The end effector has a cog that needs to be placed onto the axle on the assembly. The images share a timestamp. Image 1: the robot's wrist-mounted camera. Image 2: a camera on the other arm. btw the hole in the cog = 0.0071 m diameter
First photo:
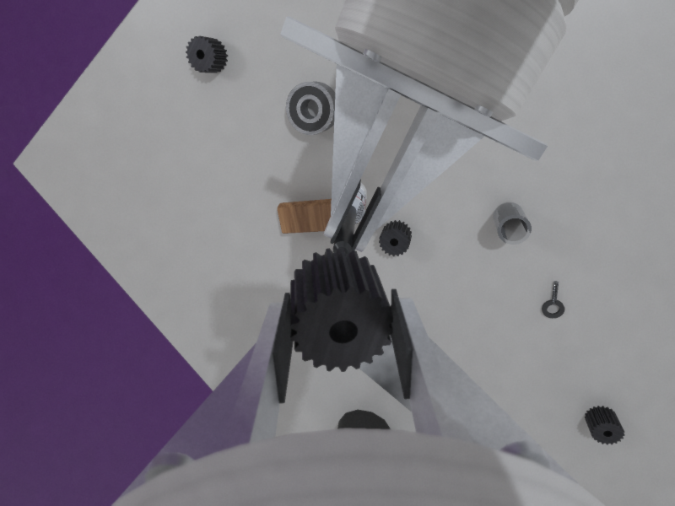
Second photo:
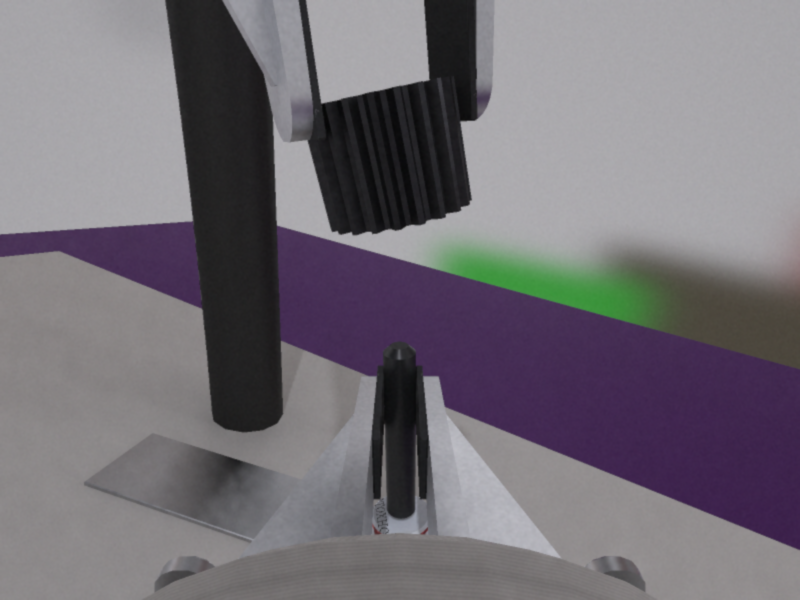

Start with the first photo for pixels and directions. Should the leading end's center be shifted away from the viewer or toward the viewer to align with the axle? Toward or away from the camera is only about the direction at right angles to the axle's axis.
Away

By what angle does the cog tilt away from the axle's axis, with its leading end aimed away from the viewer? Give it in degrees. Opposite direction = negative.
-1

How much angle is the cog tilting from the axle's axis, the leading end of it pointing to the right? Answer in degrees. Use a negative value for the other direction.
-11

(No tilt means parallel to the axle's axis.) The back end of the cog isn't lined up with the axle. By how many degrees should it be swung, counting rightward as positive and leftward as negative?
-11°
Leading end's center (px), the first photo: [335, 287]
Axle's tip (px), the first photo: [341, 251]
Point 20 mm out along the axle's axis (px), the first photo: [337, 279]
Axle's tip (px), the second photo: [399, 345]
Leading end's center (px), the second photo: [400, 212]
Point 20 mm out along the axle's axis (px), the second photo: [398, 249]
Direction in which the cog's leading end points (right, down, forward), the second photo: [0.20, 0.91, 0.37]
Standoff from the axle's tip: 27.1 mm
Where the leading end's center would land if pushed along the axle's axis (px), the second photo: [401, 348]
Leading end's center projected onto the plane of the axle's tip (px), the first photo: [342, 248]
